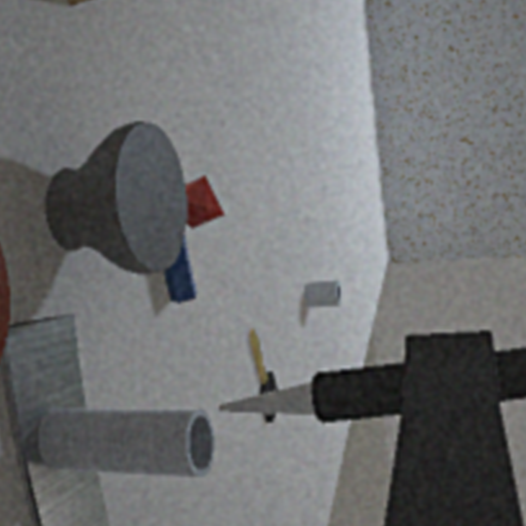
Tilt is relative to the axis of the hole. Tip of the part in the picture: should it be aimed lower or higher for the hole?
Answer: higher
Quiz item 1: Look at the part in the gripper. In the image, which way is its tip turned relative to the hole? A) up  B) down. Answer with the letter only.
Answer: B
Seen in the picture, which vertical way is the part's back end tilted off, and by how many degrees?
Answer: Up, 5°
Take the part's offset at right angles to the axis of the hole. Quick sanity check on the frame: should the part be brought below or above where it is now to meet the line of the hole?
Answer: Below
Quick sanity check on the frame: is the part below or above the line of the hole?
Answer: Above
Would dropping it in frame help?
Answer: Yes
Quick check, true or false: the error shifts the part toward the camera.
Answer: True
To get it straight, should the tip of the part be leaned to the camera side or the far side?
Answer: Lean it 5° to the far side.
